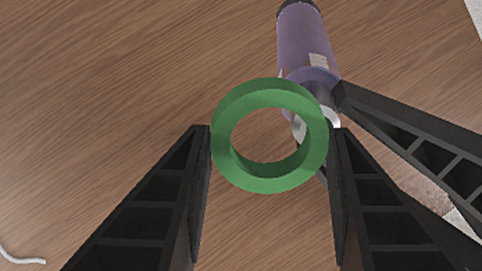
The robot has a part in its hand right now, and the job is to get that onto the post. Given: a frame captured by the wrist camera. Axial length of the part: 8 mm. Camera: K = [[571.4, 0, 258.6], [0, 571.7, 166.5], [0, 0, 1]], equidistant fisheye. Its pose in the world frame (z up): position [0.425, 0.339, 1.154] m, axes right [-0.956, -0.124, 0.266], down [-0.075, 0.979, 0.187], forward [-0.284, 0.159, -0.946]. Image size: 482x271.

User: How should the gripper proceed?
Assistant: Swing the part's rear end 6° left and 3° toward the camera, pivoting on its leading end. Move the part 12.7 mm right. Then slide it straight on.
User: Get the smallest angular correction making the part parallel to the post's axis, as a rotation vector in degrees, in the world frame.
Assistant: [1, 6, -3]
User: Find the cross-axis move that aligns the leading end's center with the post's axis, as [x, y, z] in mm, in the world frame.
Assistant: [-12.4, -0.6, 3.4]
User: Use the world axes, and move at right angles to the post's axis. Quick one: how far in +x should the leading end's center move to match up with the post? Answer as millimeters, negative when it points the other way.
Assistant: -12.4
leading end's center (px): [267, 129]
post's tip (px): [316, 130]
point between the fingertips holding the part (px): [269, 148]
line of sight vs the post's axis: 26°
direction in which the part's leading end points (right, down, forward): [-0.08, -0.53, 0.85]
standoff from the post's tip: 1.8 mm
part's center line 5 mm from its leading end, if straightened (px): [267, 138]
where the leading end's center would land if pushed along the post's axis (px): [267, 126]
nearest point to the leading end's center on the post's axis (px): [317, 133]
